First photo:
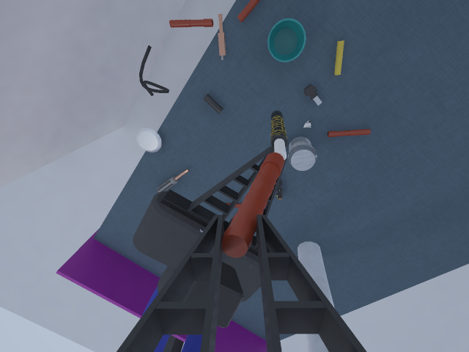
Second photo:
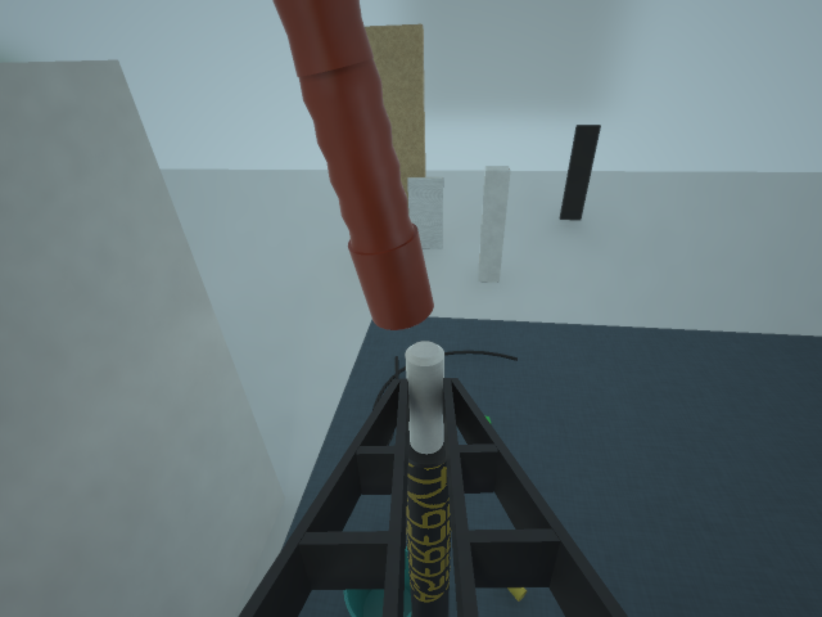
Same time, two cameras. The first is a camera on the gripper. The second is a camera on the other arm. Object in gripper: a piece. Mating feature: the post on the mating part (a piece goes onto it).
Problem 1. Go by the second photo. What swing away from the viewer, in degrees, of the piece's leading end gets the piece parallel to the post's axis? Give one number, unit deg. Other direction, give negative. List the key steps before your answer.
If it were straight, the piece would be seen about 59° from end-on
It's seen about 55° from end-on
Its rear end leans 59 - 55 = 4° toward the viewer, so its leading end points away from the viewer
Answer: -4
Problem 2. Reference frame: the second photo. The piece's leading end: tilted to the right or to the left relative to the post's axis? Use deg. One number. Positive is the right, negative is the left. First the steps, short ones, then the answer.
Leading end at (403, 310)
50 mm back along its center line: (322, 18)
If it were straight, that would be at (387, 12)
The difference has a component of 61.9 px to the left
At about 7.18 px/mm, that's 61.9 / 7.18 = 8.6 mm
Its rear end leans asin(8.6 / 50) = 10° that way, so its leading end points to the right
Answer: 10
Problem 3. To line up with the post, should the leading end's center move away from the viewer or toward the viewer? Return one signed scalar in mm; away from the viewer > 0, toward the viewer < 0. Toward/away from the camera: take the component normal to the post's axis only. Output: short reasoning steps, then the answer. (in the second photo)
The second photo: leading end at (403, 310), post at (424, 349)
The first photo: leading end at (274, 161), post at (280, 156)
Let g be the gap along the axis, d the offset away from the second photo's camera, and s the offset to the right in the second photo
s ≈ -4.4 mm
In the second photo it looks 8.2 mm out along the axis: 0.8 g + 0.6 d + 0.02 s = 8.2
In the first photo it looks 2.6 mm out along the axis: 0.39 g - 0.71 d + 0.58 s = 2.6
Solving: g = 11.2 mm, d = -1.1 mm
Answer: 1.1
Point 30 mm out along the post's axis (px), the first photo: (282, 175)
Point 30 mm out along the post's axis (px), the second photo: (422, 221)
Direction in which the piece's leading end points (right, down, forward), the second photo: [0.19, 0.79, 0.58]
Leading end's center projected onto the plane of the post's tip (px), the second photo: (405, 353)
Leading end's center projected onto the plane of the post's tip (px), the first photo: (274, 155)
